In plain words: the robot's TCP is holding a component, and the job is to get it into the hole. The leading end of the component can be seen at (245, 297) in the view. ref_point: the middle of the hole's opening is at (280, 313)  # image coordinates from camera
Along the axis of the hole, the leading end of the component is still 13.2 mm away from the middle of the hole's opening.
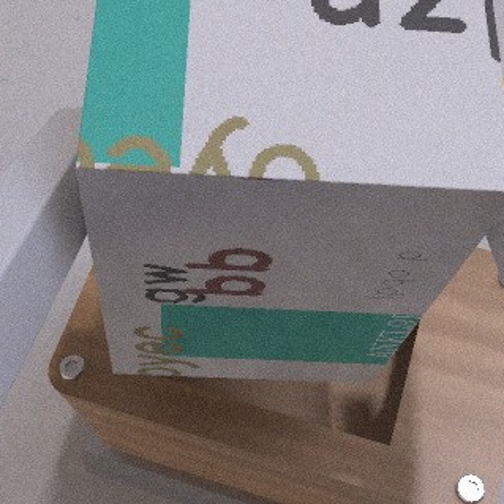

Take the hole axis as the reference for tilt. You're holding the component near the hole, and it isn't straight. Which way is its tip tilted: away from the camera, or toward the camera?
away
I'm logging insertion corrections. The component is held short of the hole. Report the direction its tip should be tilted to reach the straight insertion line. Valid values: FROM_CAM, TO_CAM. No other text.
TO_CAM
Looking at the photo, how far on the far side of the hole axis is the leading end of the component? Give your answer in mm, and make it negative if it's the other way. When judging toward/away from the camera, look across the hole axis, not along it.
-0.5
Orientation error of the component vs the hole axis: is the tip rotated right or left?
Left
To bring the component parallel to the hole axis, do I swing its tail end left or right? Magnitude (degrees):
9 degrees left
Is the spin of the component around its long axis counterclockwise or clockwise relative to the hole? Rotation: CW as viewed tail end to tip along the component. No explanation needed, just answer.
Counterclockwise
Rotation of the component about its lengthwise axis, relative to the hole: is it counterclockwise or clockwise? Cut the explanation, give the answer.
Counterclockwise
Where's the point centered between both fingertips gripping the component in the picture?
(283, 140)
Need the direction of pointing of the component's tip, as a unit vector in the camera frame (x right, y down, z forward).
[-0.09, 0.48, 0.87]
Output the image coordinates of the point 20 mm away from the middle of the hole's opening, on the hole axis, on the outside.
(274, 275)
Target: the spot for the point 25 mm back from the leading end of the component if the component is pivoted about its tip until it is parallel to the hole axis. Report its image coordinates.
(232, 244)
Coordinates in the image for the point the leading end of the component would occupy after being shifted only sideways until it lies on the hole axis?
(276, 289)
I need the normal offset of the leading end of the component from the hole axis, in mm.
6.5
